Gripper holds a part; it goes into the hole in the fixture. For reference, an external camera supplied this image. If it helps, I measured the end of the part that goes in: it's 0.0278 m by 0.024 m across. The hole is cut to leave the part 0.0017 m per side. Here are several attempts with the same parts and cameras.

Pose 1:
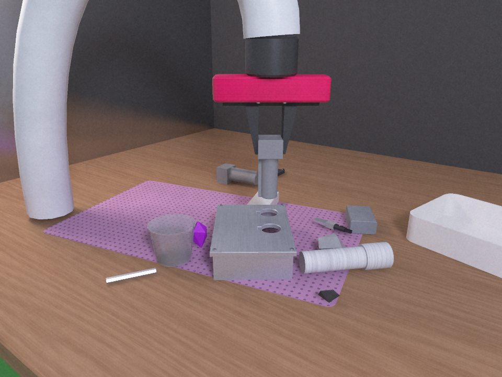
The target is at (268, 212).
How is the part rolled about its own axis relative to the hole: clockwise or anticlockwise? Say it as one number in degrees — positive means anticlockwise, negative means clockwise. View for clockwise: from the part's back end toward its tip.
0
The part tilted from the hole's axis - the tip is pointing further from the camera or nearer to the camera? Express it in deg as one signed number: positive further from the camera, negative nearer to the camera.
0

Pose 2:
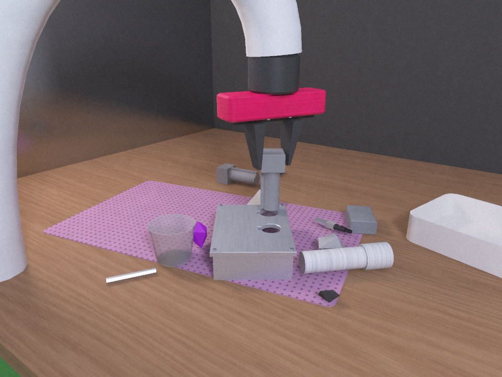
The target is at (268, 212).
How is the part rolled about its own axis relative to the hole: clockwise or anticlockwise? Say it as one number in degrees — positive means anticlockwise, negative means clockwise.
1
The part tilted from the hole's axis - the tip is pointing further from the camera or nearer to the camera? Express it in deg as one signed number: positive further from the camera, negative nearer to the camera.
0

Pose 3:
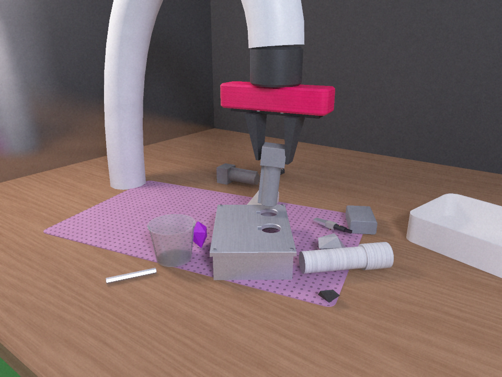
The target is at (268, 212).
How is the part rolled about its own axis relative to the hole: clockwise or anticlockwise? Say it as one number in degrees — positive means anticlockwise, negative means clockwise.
-8
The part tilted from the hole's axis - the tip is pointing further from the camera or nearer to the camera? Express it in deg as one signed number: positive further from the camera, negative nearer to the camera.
-2

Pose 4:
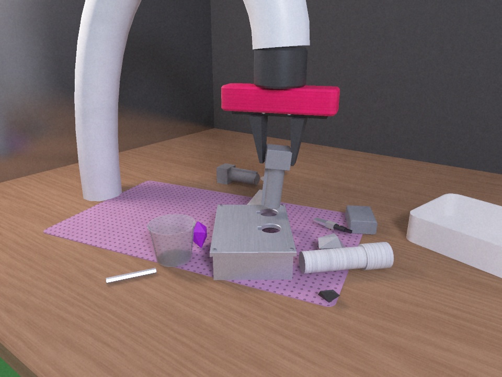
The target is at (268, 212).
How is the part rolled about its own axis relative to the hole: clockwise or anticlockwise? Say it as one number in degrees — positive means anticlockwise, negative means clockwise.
-1
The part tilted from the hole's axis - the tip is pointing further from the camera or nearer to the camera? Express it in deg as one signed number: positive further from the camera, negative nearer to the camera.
0

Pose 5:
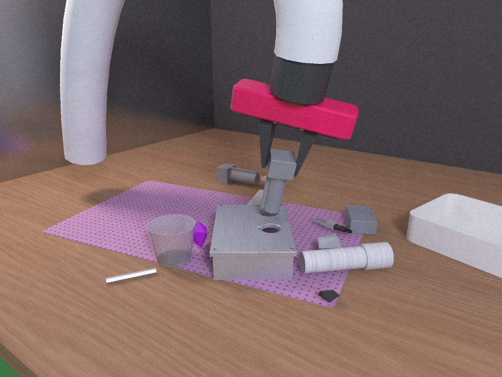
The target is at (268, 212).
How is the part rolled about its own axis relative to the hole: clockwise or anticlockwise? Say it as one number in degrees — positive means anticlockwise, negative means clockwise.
1
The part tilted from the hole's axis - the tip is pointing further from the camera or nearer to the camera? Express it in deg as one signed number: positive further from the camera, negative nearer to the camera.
12

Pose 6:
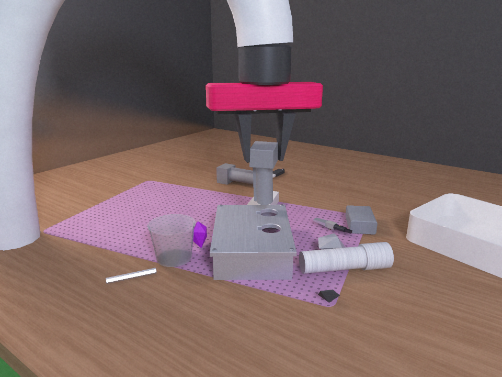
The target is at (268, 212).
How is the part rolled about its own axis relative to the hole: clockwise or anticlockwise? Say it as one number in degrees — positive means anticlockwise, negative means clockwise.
-16
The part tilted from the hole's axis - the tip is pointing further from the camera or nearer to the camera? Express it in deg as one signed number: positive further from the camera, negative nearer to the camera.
6

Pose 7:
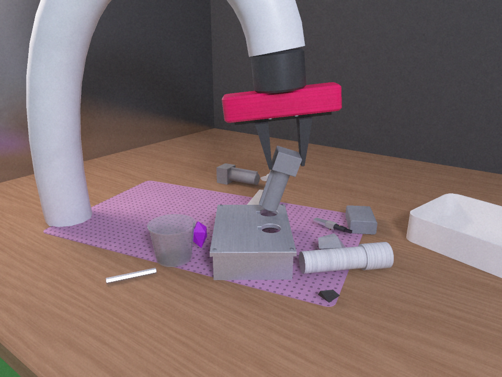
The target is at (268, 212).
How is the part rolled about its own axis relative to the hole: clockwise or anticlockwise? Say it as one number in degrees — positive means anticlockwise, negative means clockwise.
-1

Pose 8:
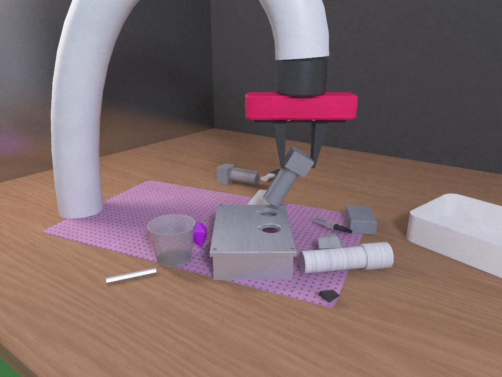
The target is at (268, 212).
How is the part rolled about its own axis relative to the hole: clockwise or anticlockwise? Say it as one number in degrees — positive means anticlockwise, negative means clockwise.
0
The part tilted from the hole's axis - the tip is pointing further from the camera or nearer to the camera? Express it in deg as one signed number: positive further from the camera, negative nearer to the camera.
-3
